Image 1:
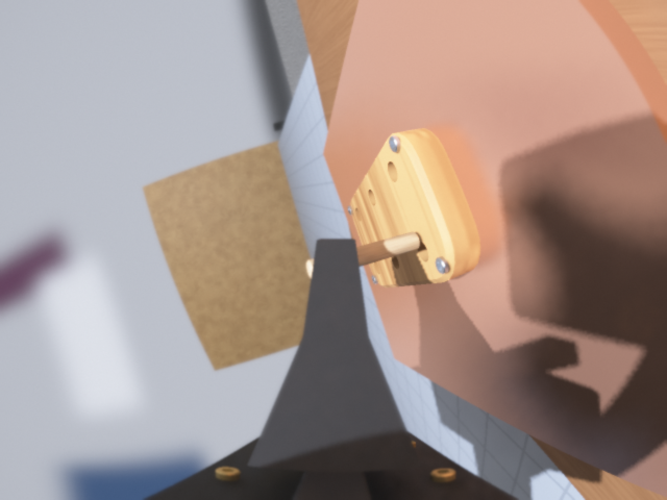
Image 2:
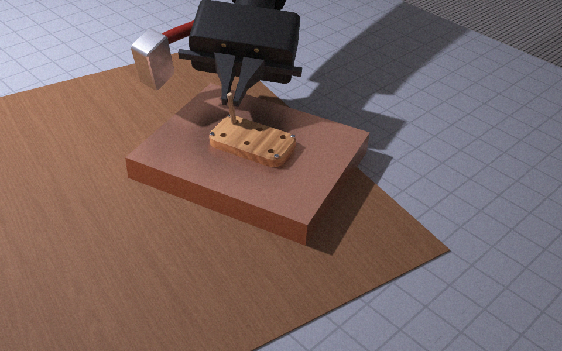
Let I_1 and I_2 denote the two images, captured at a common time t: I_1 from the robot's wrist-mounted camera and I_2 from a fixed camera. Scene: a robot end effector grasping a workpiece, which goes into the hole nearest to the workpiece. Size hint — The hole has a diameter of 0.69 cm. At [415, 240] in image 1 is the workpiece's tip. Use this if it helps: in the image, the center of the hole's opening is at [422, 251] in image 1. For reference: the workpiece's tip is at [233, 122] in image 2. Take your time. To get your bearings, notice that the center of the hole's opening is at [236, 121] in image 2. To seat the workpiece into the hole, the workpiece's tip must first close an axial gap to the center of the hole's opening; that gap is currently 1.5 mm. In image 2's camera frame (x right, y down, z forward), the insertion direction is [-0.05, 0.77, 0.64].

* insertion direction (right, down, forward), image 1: [0.94, -0.30, 0.16]
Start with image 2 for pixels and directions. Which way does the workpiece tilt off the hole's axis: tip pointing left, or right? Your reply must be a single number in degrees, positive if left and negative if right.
-7
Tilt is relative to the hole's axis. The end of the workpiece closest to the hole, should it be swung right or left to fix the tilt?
It should be swung left.
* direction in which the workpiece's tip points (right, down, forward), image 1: [0.93, -0.25, 0.28]
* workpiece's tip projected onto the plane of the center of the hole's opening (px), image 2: [233, 123]
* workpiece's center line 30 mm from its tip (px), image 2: [230, 97]
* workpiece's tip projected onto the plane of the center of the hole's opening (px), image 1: [419, 238]
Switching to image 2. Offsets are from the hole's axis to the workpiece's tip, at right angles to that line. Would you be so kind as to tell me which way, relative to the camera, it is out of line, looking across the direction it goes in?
Toward the camera
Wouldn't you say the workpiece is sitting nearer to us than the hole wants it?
Yes
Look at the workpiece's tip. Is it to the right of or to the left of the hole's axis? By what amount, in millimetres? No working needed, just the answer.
left, 3 mm
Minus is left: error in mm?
-3 mm
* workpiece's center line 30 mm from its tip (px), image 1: [323, 266]
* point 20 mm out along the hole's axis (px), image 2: [236, 105]
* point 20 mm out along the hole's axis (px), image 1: [363, 272]
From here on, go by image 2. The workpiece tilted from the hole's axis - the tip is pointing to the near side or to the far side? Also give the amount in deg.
near side, 2 degrees
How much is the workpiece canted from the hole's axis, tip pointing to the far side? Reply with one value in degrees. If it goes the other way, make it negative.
-2
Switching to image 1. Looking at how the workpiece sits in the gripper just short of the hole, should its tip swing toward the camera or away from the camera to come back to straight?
Its tip should swing 7° toward the camera.
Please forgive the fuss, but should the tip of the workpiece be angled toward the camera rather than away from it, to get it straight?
Yes
